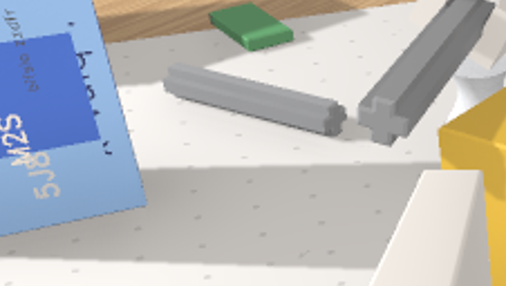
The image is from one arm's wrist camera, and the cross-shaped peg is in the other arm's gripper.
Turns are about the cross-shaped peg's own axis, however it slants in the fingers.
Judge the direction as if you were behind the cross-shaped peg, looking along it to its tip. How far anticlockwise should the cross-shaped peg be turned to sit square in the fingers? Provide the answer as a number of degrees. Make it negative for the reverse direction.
18
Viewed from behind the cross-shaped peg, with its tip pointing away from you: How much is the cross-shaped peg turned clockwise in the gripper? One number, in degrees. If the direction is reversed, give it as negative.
18
